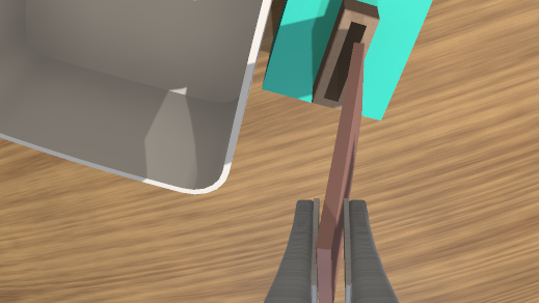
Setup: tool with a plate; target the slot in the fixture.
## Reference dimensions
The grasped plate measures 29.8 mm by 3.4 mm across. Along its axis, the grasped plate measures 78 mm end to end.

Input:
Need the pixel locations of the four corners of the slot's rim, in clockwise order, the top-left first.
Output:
[351, 21], [366, 25], [338, 101], [323, 98]

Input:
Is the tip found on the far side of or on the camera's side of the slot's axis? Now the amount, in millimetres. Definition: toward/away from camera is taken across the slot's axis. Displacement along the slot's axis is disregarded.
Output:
Far side, 2 mm

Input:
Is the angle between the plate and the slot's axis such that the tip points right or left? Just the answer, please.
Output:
Right

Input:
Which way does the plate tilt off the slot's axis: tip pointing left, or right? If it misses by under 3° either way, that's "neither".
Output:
Right

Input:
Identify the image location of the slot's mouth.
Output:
[344, 63]

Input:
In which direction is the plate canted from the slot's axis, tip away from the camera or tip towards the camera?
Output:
Towards

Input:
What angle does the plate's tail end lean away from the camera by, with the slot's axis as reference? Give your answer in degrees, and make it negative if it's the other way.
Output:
+7

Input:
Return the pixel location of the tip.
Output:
[358, 79]

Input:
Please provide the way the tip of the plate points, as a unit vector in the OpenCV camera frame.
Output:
[0.14, -0.58, 0.80]

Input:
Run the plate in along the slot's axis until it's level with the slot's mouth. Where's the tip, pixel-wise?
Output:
[357, 66]

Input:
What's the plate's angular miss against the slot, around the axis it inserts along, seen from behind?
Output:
17 degrees counterclockwise

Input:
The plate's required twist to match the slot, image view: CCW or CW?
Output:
CW

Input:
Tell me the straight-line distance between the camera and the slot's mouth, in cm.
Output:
18.2 cm

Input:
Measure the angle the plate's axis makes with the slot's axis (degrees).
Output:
11°
